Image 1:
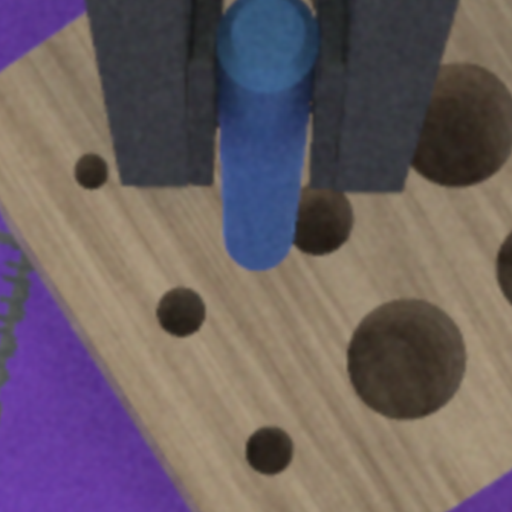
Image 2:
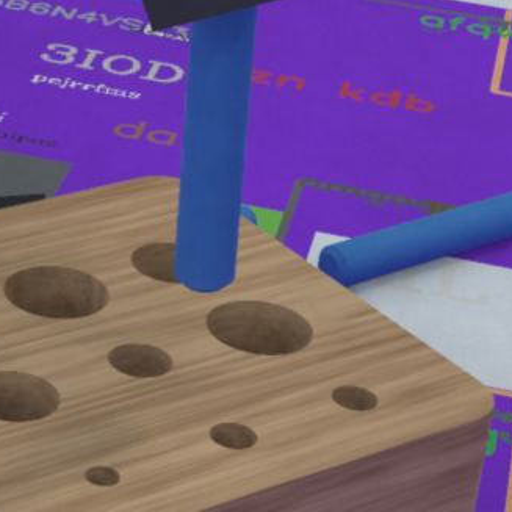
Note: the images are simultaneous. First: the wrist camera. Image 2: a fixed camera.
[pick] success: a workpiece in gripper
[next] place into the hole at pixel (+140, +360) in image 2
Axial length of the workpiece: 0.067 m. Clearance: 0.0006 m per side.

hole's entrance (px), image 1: (318, 219)
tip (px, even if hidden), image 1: (258, 238)
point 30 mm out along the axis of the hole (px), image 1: (341, 163)
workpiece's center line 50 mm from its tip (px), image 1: (264, 102)
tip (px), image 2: (203, 281)
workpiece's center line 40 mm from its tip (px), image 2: (222, 42)
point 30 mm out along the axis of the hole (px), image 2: (160, 191)
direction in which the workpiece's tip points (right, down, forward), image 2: [-0.04, 0.90, 0.43]
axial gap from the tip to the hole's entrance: 20.3 mm
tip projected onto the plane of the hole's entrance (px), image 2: (189, 396)
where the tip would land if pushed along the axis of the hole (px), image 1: (250, 269)

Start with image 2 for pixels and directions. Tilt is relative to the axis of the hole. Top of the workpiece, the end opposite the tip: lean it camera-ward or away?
Away

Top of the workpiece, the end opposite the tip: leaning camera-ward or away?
Camera-ward

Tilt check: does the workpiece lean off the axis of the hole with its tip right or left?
right

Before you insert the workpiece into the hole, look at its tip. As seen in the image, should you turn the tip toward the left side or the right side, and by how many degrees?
The left side, 2.5 degrees

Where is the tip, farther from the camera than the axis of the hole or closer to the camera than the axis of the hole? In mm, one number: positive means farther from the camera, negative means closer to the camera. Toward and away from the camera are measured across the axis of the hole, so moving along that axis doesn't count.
-9.0

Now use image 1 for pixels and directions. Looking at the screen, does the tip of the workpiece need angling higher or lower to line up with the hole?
Higher

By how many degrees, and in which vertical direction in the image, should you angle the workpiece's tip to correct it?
2.8° up
